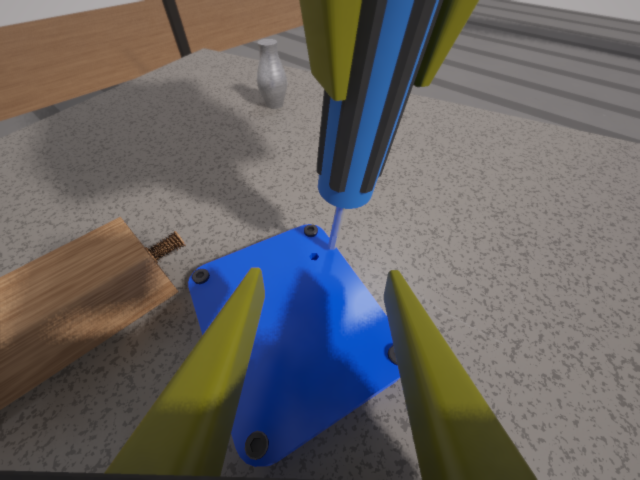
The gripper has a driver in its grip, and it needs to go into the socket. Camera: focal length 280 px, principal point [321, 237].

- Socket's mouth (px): [314, 256]
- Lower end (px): [332, 246]
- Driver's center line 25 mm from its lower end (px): [340, 207]
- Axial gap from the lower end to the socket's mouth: 0.003 m
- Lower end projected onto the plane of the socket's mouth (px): [331, 250]
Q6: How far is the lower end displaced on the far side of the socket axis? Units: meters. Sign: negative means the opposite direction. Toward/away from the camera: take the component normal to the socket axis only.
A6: +0.003
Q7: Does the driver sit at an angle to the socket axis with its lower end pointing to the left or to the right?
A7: Left
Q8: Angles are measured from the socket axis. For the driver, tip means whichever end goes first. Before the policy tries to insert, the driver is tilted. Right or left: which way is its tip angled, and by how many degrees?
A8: Left, 5 degrees
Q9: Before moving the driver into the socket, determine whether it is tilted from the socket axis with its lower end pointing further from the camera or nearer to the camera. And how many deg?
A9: 4 deg further
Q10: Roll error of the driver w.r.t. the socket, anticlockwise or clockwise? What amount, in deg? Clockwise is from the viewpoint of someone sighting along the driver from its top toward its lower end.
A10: Can't tell exactly from this view: probably between 10 deg clockwise and 24 deg anticlockwise. A closer look or another angle would help.
